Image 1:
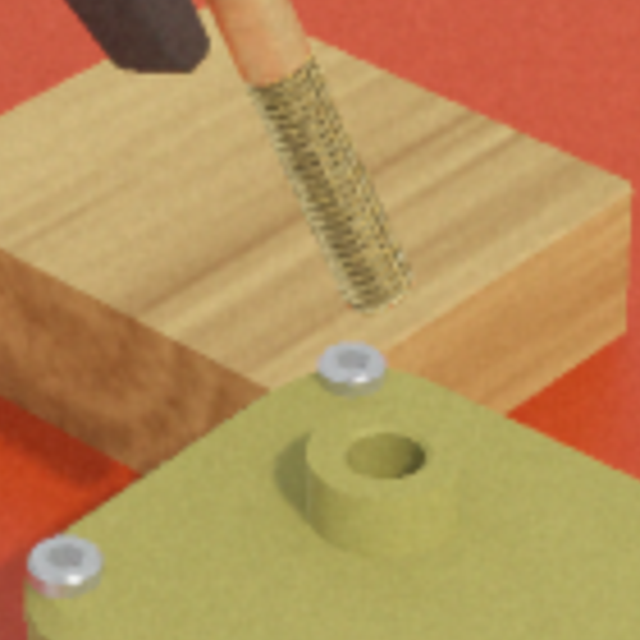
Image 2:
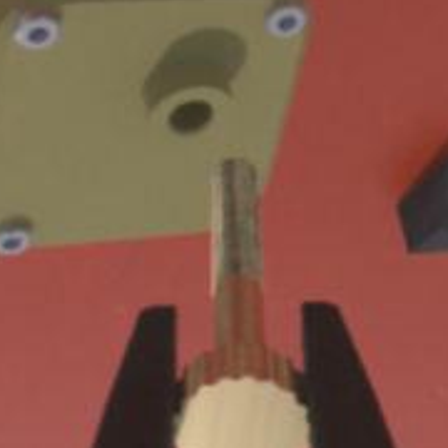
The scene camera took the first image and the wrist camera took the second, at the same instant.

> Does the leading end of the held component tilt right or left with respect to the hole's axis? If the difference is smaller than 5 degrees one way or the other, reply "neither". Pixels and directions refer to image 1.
Right

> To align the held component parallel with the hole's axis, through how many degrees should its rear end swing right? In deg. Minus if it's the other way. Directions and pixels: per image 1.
+21.0

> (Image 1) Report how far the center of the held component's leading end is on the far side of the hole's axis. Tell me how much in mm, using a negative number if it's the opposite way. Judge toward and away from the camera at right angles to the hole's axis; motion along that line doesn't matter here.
+4.2
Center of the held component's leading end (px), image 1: (380,292)
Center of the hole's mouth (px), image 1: (385,451)
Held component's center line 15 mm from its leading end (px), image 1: (311,141)
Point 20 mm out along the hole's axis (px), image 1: (387,238)
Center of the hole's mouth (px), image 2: (192,118)
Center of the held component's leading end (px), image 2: (235,174)
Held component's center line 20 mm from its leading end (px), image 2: (238,278)
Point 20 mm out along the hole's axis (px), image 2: (222,240)
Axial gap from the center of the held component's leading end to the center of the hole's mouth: 12.3 mm
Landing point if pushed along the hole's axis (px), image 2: (215,101)
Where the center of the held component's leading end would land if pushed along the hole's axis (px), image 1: (379,420)

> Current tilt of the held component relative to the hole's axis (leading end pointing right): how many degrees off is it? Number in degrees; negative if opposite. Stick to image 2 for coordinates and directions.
+8.6

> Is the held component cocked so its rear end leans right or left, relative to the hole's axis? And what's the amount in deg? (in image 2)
Left, 8.6 degrees
